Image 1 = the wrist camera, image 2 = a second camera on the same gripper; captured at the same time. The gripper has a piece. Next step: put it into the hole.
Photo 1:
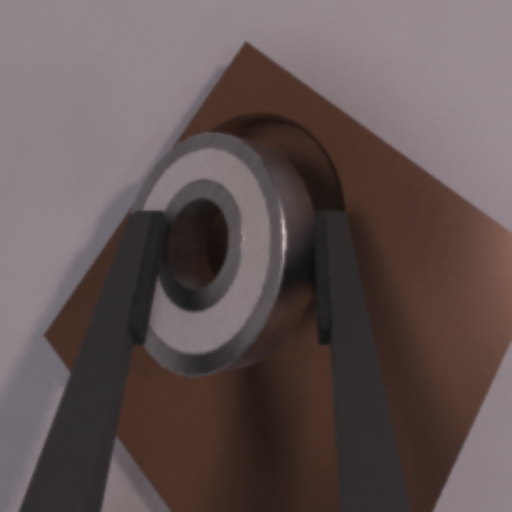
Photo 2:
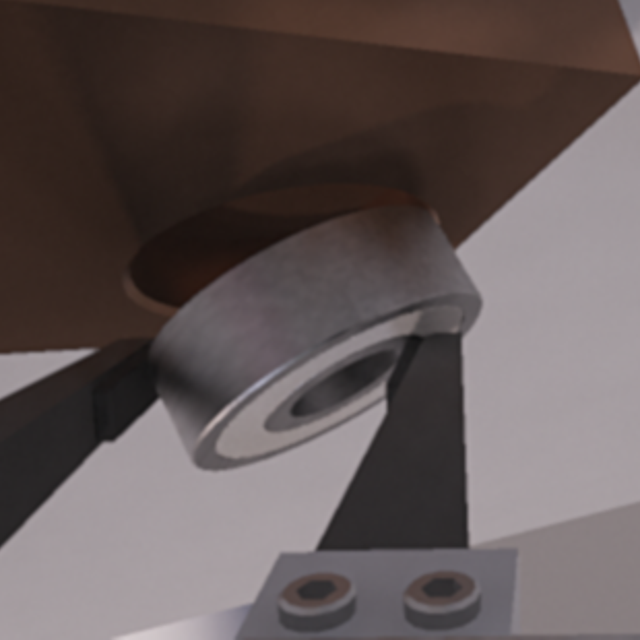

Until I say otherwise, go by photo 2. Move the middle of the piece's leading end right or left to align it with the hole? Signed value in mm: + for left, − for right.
0.5

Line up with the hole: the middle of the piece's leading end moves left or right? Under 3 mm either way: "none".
none

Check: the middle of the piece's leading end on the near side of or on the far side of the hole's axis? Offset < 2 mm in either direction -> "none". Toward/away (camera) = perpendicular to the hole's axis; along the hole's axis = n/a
near side

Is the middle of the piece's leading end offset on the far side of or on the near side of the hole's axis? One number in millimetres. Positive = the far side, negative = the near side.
-6.4

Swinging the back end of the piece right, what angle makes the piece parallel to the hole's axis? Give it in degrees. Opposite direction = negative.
-16.1
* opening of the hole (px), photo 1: (254, 210)
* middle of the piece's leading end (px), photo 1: (235, 243)
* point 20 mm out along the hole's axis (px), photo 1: (225, 211)
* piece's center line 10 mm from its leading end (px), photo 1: (207, 242)
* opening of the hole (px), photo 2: (287, 258)
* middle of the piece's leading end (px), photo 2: (299, 297)
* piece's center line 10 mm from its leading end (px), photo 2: (334, 361)
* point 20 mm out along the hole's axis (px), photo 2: (313, 394)
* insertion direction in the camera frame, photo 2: [-0.28, -0.86, 0.43]
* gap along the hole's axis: 8.6 mm
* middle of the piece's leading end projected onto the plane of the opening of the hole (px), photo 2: (288, 239)
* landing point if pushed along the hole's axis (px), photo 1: (247, 241)

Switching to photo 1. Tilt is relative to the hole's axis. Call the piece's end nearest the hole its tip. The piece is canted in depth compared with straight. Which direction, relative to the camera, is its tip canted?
Toward the camera

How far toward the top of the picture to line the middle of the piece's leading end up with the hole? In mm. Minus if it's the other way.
6.0

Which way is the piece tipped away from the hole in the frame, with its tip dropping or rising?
dropping

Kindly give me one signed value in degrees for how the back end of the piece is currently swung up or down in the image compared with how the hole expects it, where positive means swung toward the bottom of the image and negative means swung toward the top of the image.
-5.2°
